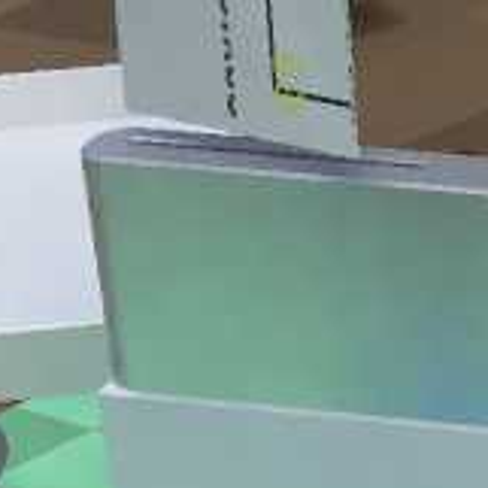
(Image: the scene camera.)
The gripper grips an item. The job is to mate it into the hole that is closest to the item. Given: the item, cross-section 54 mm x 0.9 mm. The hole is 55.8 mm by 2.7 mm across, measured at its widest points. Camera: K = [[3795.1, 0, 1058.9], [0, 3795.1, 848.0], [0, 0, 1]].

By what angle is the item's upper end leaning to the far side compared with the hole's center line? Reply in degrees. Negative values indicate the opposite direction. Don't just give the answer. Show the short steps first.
Tip at [240, 134]
20 mm back along its center line: [230, 19]
If it were straight, that would be at [226, 21]
The difference has a component of 2.2 px to the far side
At about 1.81 px/mm, that's 2.2 / 1.81 = 1.2 mm
Its upper end leans asin(1.2 / 20) = 3° that way, so its tip points to the near side
Answer: 3
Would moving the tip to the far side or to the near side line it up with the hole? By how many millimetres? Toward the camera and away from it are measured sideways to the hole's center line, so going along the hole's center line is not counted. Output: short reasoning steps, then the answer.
Tip at [240, 134], hole at [274, 152]
Gap along the axis ≈ 4.6 mm
Pushed straight in, it lands at [243, 159]
Its miss has a component of 4.5 px to the near side
Scale that way ≈ 1.95 px/mm
Offset = 4.5 / 1.95 = 2.3 mm
Answer: 2.3 mm to the far side
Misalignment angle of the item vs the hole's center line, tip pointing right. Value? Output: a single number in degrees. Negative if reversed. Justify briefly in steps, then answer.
Tip at [240, 134]
20 mm back along its center line: [230, 19]
If it were straight, that would be at [226, 21]
The difference has a component of 4.5 px right
At about 5.97 px/mm, that's 4.5 / 5.97 = 0.8 mm
Its upper end leans asin(0.8 / 20) = 2° that way, so its tip points left
Answer: -2
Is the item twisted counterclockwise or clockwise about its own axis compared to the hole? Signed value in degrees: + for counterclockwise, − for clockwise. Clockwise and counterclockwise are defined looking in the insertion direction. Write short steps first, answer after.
Across its tip, its midline runs from [132, 110] to [351, 158]
Matched to the hole, that would run from [105, 121] to [377, 146]
So it's rolled about 18° clockwise
Answer: -18
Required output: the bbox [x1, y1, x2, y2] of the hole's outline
[125, 137, 426, 167]
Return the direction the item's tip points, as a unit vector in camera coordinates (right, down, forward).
[-0.01, 0.90, 0.45]
